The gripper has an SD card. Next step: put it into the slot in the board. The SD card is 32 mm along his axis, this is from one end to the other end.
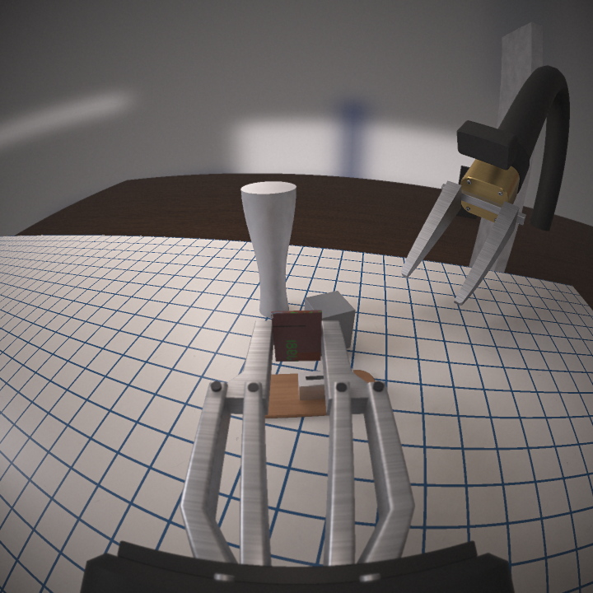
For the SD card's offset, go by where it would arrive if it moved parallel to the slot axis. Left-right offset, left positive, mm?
16.5 mm

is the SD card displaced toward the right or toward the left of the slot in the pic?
toward the left

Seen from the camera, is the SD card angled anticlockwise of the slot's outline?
No

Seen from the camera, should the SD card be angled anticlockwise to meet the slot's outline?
Yes

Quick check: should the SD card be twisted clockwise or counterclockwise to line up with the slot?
counterclockwise

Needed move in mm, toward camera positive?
-5.1 mm

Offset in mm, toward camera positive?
5.1 mm

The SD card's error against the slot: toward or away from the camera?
Toward

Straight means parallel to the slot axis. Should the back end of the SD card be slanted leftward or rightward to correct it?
It should be slanted rightward.

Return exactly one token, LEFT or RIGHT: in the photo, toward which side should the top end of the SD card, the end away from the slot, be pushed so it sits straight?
RIGHT
